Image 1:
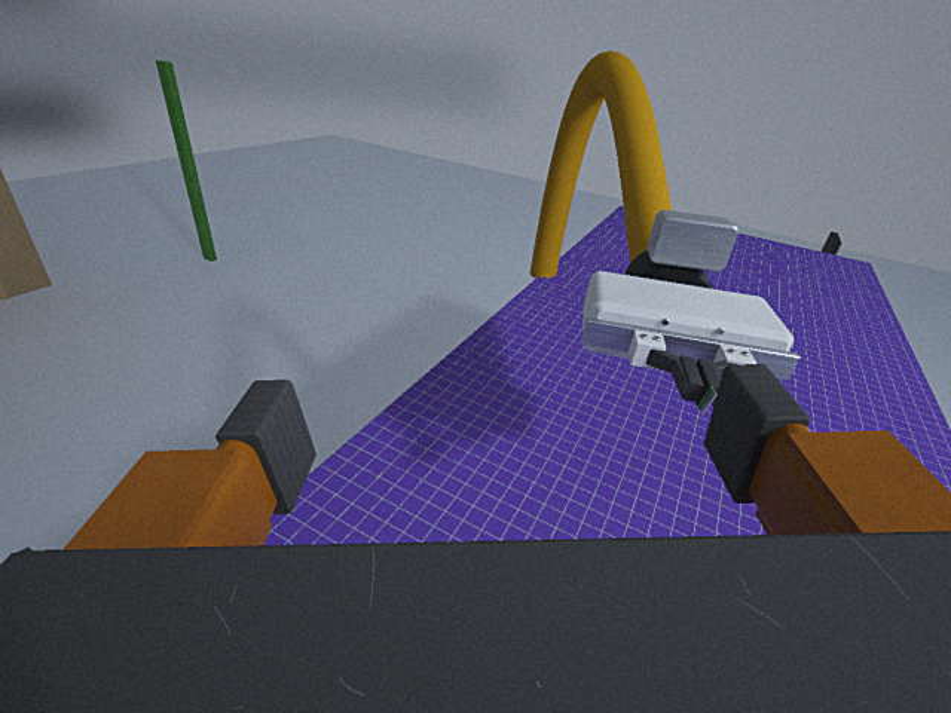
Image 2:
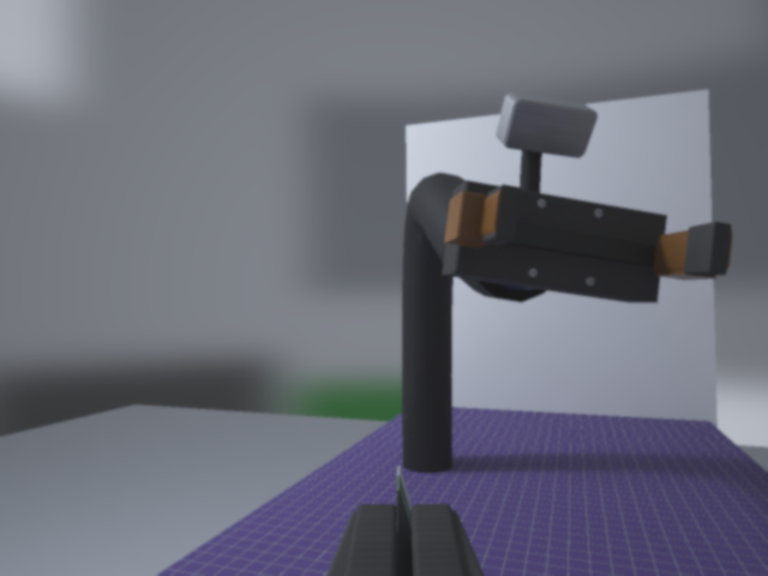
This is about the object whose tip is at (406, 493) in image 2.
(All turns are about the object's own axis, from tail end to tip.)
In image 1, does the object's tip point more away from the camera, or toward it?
toward
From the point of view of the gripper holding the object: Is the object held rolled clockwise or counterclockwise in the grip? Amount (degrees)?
15° counterclockwise
